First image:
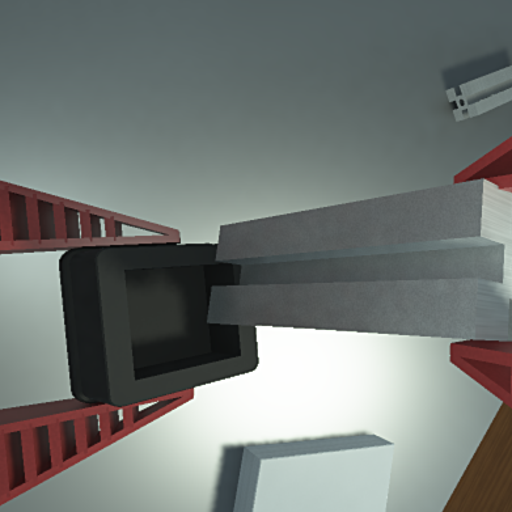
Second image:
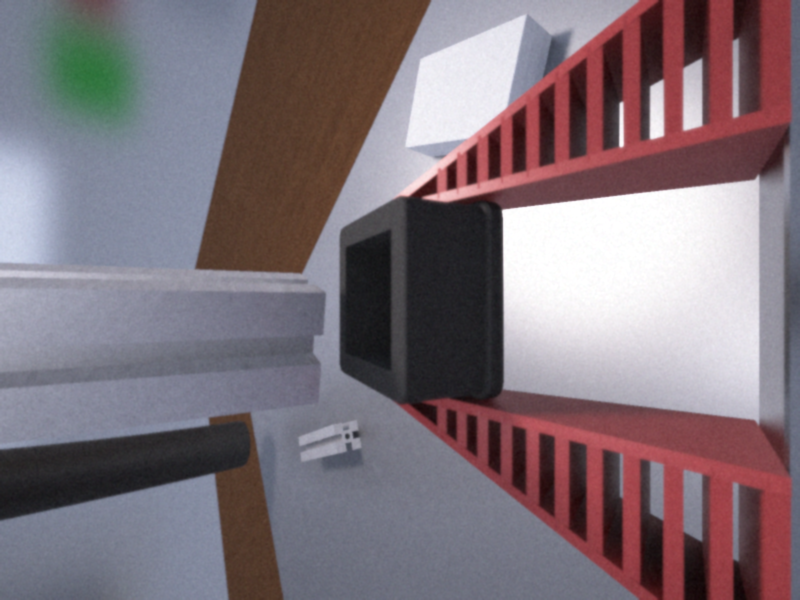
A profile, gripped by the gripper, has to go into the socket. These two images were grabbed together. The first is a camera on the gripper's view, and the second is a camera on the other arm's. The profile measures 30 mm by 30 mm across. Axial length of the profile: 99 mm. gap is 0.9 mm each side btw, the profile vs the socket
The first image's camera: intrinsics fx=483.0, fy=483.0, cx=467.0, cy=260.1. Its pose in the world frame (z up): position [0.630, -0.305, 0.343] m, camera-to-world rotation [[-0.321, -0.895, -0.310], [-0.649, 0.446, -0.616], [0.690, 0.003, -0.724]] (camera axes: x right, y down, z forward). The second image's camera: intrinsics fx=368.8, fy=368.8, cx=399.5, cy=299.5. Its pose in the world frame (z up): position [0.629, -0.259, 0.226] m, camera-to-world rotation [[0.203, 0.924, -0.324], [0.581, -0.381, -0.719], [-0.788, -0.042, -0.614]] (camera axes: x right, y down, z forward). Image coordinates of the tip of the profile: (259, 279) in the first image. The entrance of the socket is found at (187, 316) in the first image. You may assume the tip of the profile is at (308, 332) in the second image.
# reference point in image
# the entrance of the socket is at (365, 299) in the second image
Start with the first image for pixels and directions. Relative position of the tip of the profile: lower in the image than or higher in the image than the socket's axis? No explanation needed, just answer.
Higher
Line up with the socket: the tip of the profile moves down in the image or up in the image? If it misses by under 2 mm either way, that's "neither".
Down
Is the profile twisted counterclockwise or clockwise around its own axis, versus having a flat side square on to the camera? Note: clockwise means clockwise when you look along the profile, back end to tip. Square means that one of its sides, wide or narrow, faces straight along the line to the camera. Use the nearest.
Clockwise
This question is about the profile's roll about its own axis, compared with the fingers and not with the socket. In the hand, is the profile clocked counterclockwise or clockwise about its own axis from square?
Clockwise
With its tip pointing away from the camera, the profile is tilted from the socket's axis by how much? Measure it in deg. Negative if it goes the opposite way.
1
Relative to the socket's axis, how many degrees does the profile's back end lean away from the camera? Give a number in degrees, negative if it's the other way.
-1
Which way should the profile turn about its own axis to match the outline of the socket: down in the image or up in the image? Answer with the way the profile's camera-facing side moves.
Down
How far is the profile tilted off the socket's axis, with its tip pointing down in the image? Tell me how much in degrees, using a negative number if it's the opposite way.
0
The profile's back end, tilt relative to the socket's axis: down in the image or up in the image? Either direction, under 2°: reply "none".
none
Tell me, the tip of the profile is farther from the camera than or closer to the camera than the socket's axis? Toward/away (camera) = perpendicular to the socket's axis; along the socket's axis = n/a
Farther
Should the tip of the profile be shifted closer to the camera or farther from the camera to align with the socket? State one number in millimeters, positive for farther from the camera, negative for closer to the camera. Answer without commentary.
-17.4
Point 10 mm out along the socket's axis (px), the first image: (203, 317)
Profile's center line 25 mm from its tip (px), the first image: (305, 277)
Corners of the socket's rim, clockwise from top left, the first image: (124, 269), (232, 262), (241, 355), (134, 380)
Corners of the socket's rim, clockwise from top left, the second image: (345, 246), (391, 228), (391, 371), (345, 353)
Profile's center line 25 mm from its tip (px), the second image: (212, 335)
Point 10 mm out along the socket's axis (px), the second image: (327, 299)
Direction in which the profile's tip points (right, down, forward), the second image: [0.88, 0.00, 0.47]
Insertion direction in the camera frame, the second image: [0.89, 0.00, 0.45]
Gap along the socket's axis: 10.5 mm
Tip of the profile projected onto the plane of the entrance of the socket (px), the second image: (342, 331)
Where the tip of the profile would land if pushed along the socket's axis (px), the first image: (242, 280)
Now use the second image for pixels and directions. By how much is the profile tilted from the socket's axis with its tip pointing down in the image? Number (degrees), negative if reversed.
0
